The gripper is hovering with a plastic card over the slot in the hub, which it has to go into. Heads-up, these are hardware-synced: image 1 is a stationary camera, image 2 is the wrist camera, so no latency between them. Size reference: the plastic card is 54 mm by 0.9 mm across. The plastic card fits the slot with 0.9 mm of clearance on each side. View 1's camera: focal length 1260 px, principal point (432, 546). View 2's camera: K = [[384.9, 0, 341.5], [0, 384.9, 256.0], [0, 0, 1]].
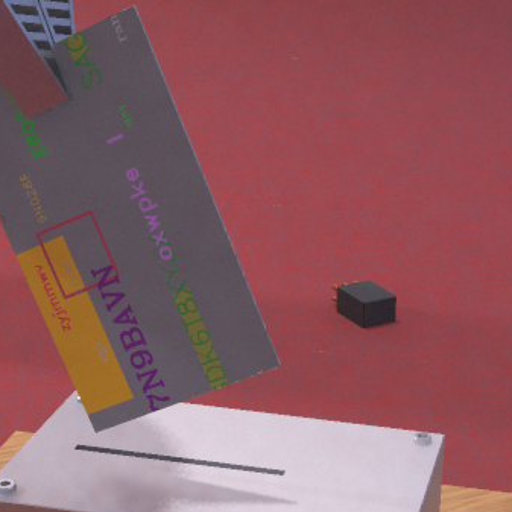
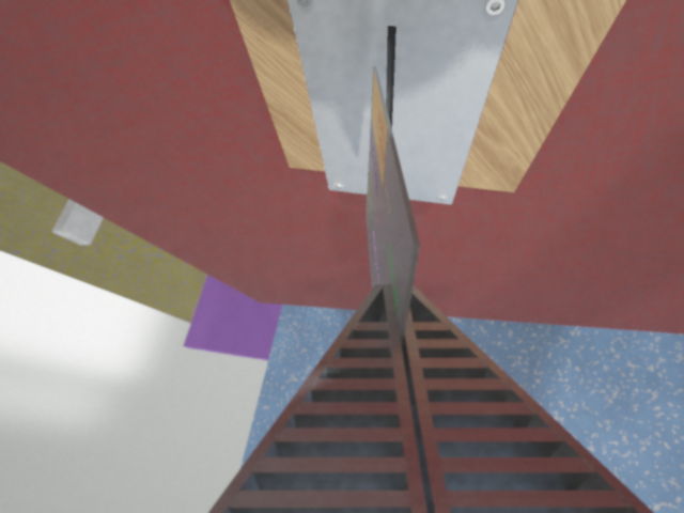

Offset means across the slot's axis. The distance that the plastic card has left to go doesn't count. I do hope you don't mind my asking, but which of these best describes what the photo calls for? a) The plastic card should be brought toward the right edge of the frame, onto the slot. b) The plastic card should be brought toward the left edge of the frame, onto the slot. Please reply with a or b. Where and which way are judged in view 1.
b
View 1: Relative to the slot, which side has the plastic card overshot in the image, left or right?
Right
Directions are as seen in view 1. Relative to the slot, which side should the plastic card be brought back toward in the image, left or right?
Left
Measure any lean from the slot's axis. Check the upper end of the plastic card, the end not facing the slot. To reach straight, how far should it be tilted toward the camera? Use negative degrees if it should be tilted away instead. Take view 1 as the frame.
22°
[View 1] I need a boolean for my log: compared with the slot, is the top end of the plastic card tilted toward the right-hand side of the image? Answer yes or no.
no
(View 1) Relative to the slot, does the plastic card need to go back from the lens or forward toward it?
Back from the lens, 5.0 mm.
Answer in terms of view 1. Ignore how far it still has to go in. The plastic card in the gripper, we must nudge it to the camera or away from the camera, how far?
Away from the camera, 5.0 mm.
